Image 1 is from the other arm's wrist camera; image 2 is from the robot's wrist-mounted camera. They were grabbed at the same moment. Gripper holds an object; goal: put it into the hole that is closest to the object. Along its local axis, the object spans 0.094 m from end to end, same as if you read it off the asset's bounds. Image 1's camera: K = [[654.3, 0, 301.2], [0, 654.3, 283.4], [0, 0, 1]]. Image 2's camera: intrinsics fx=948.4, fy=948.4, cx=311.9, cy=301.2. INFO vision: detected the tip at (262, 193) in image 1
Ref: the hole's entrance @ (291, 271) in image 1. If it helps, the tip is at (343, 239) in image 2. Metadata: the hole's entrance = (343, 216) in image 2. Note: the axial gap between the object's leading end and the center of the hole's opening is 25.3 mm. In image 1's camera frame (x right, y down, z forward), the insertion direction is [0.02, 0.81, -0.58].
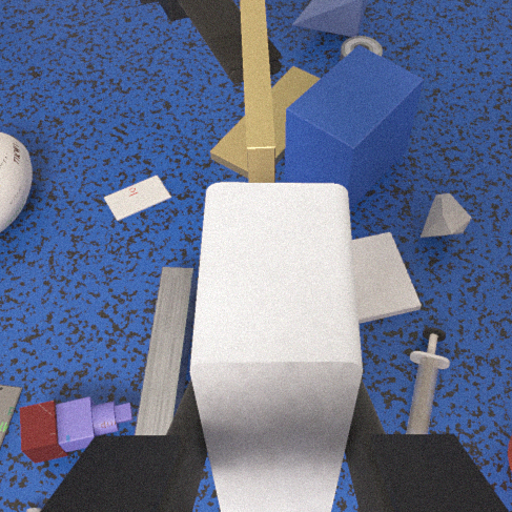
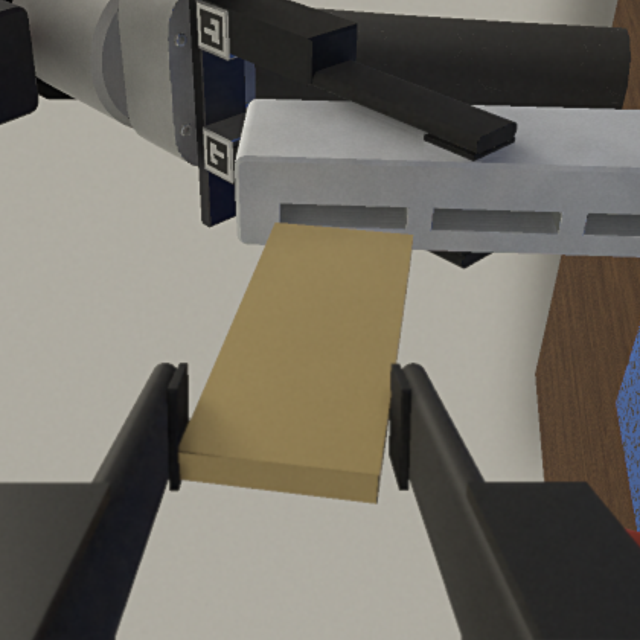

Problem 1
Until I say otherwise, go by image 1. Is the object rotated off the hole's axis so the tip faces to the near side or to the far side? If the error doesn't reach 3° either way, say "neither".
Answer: Far side
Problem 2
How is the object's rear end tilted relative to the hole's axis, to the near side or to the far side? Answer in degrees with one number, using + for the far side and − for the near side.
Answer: -6.8
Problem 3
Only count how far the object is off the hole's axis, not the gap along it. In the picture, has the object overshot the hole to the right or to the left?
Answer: It has overshot to the left.
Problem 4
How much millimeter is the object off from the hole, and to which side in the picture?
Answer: 7.3 mm to the left
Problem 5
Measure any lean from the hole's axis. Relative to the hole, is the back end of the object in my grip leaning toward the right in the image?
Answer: No
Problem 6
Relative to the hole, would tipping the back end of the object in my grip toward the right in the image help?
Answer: Yes
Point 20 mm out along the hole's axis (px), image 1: (290, 209)
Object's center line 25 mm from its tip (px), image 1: (258, 121)
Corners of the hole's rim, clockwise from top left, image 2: (280, 203), (407, 207), (406, 229), (280, 225)
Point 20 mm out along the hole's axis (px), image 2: (342, 253)
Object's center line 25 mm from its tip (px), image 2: (330, 287)
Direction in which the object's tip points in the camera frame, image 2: [0.15, -0.51, 0.85]
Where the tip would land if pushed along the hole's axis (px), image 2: (344, 194)
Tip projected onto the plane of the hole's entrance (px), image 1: (260, 271)
